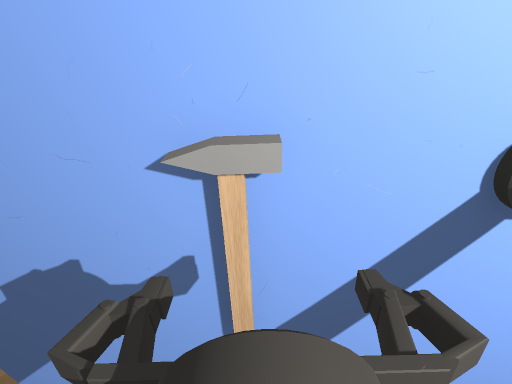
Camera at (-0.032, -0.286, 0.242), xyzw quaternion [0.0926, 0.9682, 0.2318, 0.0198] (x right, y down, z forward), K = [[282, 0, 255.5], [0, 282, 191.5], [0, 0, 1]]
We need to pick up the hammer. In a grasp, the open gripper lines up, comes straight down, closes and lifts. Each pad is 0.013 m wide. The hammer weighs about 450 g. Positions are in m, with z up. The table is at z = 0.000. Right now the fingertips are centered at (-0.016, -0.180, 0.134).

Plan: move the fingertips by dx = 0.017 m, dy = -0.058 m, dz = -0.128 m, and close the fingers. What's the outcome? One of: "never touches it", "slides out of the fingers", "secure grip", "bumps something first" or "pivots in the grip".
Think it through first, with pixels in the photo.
Open fingertips: (170, 122) and (283, 117)
Their height above the table: 0.006 m
Way in: clear.
Between the pads: nothing. They close 0.009 m to the side of it.
Answer: never touches it

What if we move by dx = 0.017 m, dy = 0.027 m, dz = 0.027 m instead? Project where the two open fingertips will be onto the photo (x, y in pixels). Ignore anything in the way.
(140, 373) and (338, 368)

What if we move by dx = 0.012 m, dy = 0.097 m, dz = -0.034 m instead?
(208, 345) and (329, 341)
